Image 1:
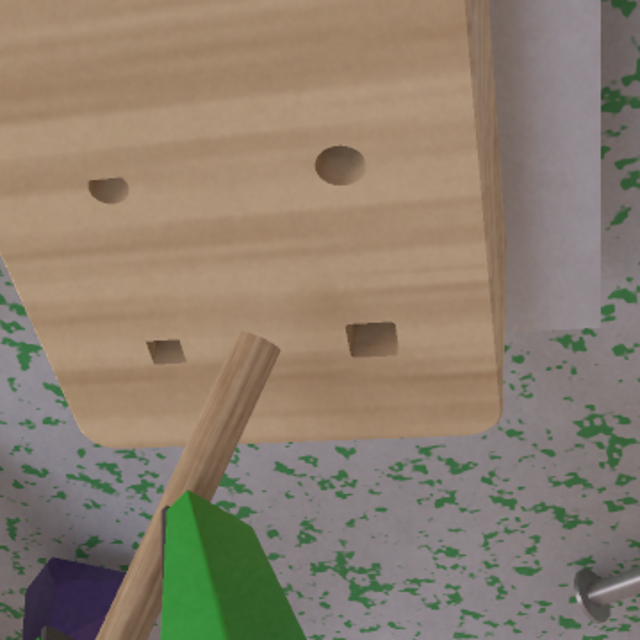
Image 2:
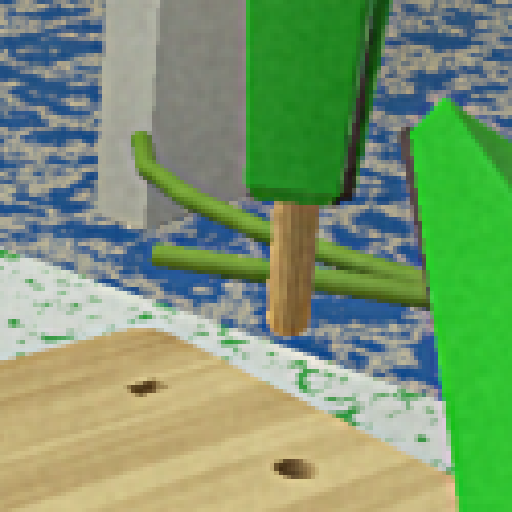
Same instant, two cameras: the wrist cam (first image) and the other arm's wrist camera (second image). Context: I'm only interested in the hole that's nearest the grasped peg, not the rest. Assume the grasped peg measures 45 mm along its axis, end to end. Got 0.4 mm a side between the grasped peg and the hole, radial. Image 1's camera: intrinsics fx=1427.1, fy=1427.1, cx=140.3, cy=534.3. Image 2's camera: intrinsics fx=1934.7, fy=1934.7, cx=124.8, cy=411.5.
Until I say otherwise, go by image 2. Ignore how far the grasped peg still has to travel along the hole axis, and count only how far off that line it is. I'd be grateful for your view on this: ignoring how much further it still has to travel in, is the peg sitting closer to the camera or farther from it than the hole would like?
closer

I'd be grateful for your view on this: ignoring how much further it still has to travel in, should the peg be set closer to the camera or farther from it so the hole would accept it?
farther

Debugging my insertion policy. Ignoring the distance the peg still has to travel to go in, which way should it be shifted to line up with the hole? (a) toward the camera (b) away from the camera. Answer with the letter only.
b

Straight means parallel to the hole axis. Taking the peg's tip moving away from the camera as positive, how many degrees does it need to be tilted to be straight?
-34.0°

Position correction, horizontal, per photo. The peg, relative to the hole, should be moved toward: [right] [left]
Right

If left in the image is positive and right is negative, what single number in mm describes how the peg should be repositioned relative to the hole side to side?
-2.6 mm
